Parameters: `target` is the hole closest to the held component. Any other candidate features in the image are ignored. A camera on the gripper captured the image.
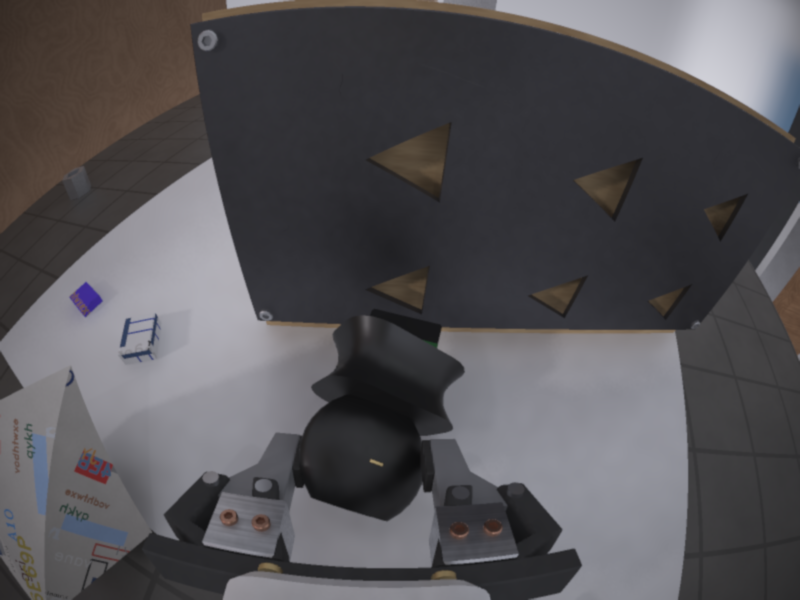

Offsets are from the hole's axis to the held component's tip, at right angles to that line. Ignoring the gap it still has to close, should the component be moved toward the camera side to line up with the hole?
Yes
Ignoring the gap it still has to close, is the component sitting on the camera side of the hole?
No
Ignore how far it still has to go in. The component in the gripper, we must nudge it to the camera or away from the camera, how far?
To the camera, 4.2 mm.
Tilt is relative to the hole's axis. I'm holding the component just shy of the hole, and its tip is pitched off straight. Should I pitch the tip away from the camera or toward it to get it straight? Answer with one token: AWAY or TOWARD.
AWAY
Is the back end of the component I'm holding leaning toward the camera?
No.
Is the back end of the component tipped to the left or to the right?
left
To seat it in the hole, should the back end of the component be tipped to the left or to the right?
right
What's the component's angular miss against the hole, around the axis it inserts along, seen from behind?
29 degrees clockwise
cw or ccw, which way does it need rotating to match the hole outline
ccw
